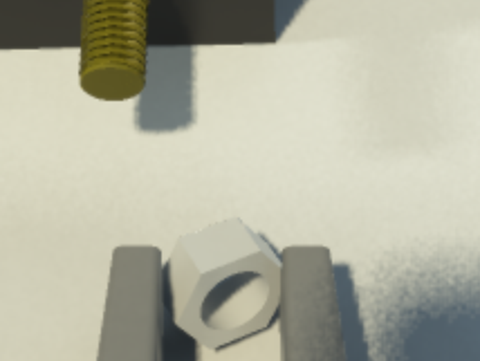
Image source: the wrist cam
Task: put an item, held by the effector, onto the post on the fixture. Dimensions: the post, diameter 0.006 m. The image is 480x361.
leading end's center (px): (210, 263)
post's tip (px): (112, 84)
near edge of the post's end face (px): (111, 66)
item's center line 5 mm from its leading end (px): (234, 300)
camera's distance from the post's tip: 13.1 cm
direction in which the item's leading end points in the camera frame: [-0.43, -0.54, 0.72]
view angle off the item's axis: 49.2°
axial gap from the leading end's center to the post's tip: 12.1 mm
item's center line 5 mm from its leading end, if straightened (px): (209, 315)
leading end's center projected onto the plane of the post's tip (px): (210, 145)
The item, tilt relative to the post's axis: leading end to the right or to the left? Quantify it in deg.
left, 24.2°
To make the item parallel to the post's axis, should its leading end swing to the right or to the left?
right
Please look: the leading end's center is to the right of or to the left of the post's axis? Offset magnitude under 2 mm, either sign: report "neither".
right
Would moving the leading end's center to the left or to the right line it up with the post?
left
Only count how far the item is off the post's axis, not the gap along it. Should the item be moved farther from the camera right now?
No
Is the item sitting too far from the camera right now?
Yes
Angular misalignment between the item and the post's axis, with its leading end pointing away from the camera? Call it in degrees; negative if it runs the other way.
+21.2
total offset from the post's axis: 13.6 mm
